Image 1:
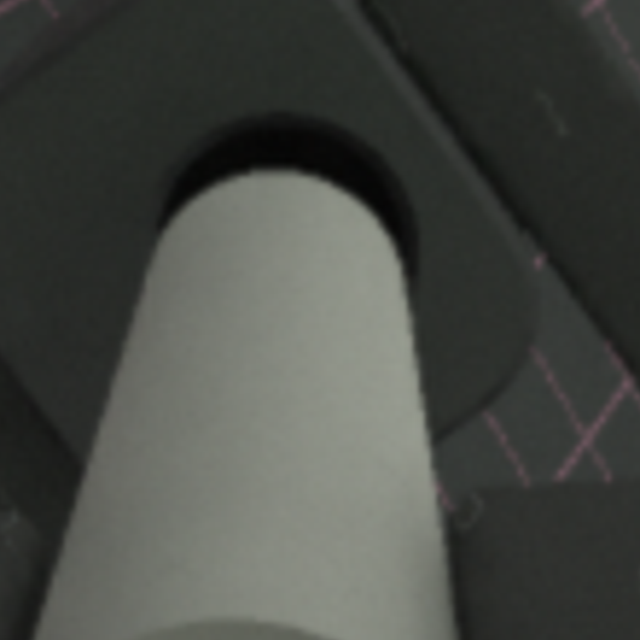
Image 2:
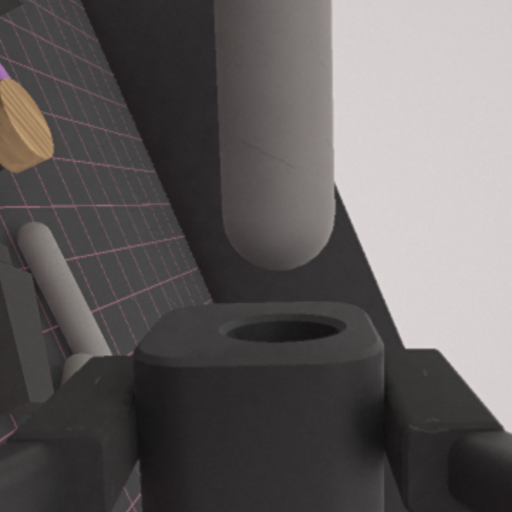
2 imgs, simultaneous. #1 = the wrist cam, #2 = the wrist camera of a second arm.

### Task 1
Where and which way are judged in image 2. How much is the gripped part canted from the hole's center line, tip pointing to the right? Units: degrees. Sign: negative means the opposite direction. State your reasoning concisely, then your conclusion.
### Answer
Tip at (280, 268)
30 mm back along its center line: (273, 21)
If it were straight, that would be at (273, 21)
The difference has a component of 0.0 px to the left
At about 8.33 px/mm, that's 0.0 / 8.33 = 0.0 mm
Its tail end leans asin(0.0 / 30) = 0° that way
Final answer: 0

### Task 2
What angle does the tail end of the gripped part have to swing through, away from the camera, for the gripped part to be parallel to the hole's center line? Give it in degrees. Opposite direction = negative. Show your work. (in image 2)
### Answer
If it were straight, the gripped part would be seen about 82° from end-on
It's seen about 82° from end-on
Its tail end leans 82 - 82 = 0°
Final answer: 0
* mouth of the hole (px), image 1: (280, 252)
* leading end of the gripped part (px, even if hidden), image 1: (276, 278)
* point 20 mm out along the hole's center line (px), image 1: (275, 321)
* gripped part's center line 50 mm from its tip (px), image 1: (258, 516)
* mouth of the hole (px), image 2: (282, 326)
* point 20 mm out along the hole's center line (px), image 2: (278, 169)
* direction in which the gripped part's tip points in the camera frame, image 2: [0.03, 0.99, 0.16]
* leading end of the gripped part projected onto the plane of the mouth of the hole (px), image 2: (281, 326)
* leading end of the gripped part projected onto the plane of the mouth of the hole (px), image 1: (278, 254)

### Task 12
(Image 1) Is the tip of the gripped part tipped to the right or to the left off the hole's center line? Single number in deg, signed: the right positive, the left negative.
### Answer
0
